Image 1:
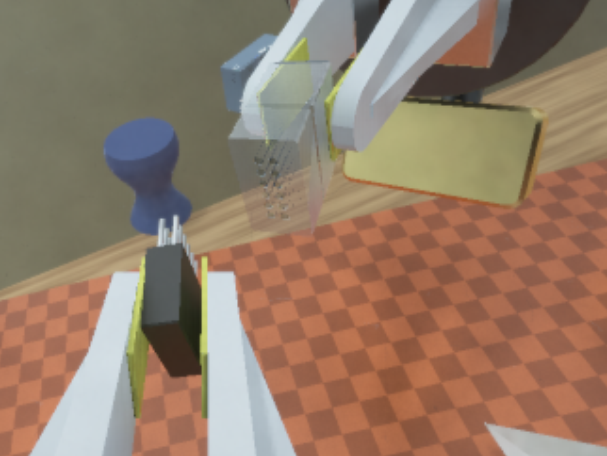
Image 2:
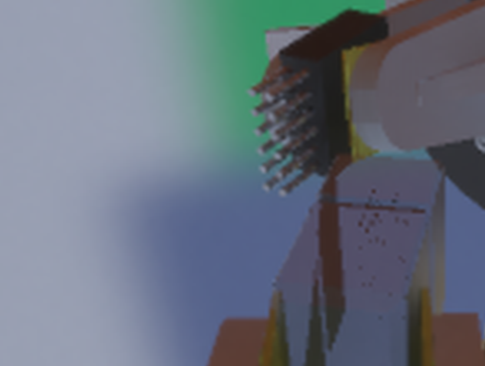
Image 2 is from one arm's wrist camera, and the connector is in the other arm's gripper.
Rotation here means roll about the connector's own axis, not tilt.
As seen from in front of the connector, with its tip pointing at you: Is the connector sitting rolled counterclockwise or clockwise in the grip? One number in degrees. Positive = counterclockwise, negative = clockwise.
-13.6
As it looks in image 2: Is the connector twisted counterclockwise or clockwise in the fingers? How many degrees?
13.6 degrees clockwise
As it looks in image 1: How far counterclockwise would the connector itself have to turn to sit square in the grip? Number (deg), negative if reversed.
-13.6
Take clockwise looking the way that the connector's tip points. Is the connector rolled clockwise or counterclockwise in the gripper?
Counterclockwise
